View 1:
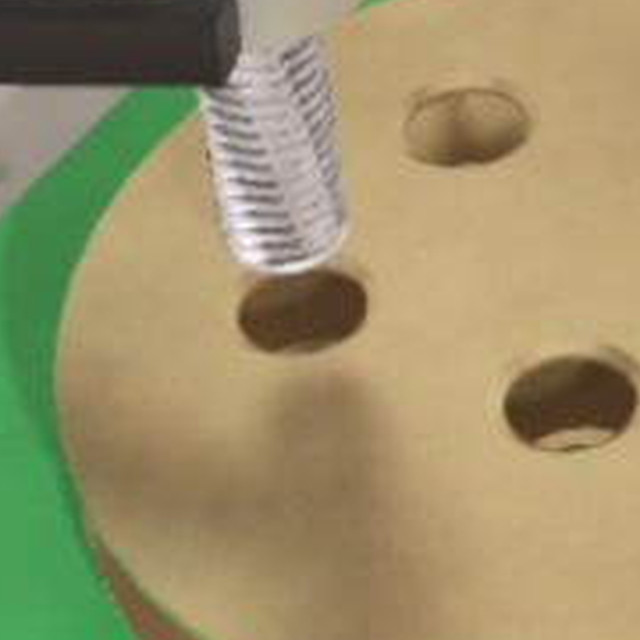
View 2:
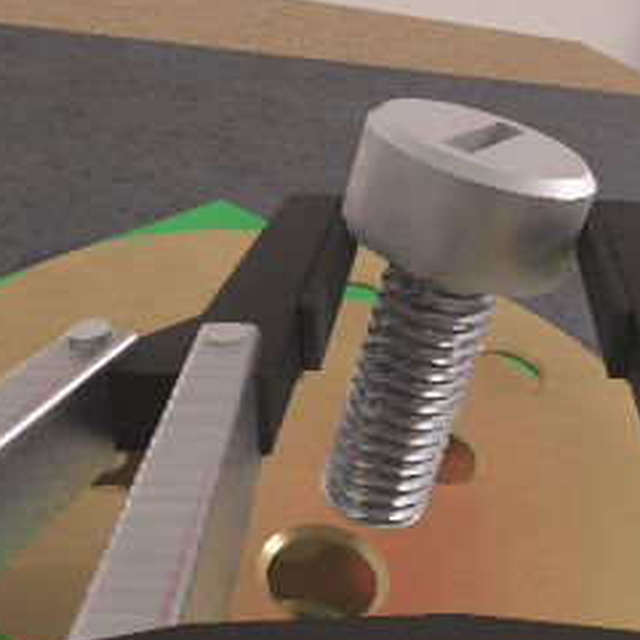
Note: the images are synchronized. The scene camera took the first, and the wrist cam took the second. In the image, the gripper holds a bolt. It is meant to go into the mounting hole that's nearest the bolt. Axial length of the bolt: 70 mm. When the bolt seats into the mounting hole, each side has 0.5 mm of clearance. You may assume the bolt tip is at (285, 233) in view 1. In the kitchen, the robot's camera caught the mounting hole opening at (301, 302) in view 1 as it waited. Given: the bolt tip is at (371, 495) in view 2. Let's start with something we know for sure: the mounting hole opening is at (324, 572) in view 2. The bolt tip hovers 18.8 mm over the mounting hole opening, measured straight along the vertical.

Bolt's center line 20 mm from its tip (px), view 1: (270, 136)
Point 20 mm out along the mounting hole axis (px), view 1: (283, 208)
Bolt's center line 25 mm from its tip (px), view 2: (409, 378)
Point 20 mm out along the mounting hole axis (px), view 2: (348, 487)
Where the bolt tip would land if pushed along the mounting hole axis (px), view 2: (347, 574)
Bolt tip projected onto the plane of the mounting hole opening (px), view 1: (302, 321)
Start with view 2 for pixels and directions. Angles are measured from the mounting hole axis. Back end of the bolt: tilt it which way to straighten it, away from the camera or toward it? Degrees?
Toward the camera, 2°
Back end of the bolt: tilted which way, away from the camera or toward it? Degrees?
Away from the camera, 2°
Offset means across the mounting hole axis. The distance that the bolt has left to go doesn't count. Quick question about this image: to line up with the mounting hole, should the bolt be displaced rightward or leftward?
It should be displaced leftward.
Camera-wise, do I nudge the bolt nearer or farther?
nearer
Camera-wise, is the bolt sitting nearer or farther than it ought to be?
farther
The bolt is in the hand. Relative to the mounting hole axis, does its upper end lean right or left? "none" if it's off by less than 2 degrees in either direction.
none
